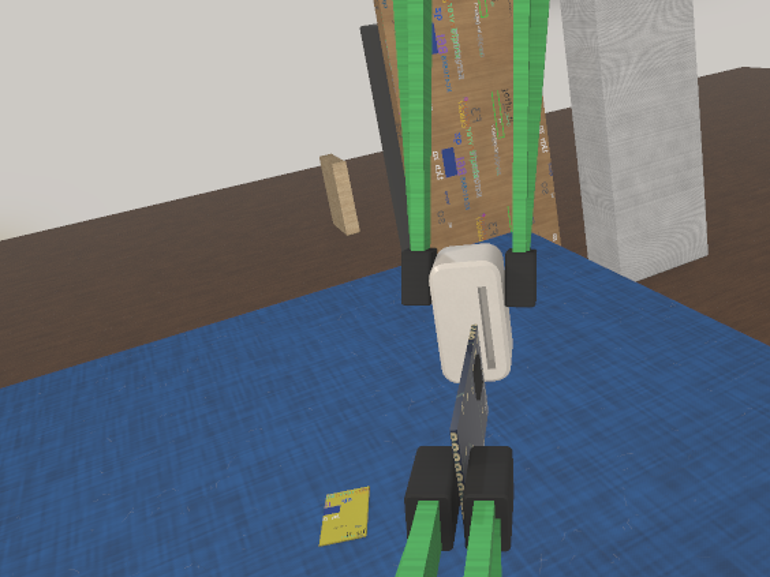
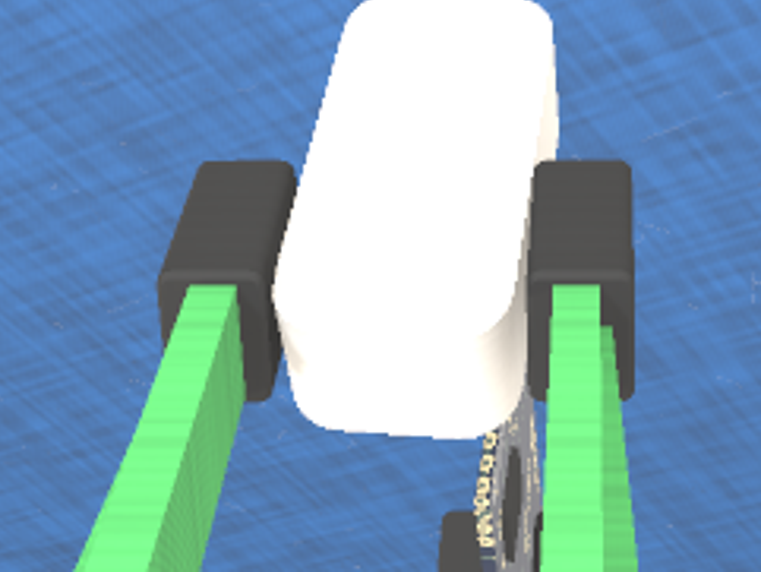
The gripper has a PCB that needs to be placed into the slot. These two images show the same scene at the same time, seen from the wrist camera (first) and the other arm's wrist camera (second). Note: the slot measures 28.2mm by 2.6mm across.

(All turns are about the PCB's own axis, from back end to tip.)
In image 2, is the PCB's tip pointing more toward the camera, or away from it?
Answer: toward

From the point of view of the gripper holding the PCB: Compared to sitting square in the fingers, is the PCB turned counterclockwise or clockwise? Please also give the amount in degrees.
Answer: counterclockwise, 4 deg

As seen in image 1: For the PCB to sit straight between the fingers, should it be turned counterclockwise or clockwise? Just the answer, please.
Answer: clockwise
